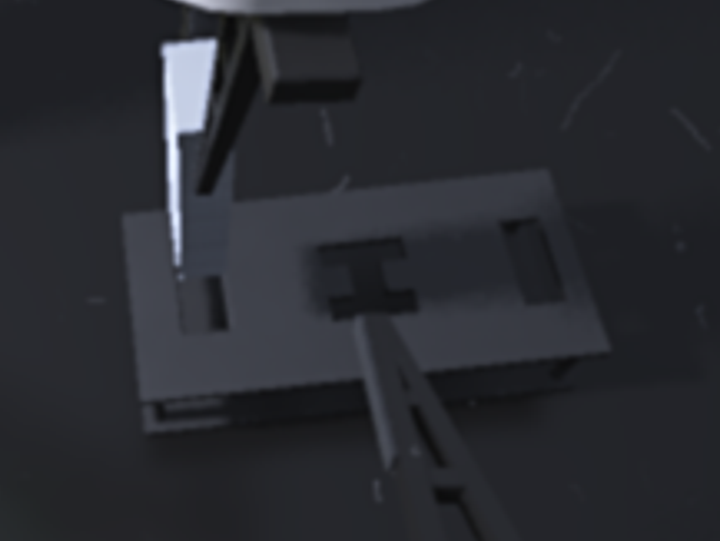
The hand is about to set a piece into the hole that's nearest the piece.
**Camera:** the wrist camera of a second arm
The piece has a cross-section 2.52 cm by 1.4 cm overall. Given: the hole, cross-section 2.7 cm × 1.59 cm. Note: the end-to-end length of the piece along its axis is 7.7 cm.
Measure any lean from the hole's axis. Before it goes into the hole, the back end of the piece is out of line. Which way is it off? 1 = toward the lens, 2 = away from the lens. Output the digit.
1
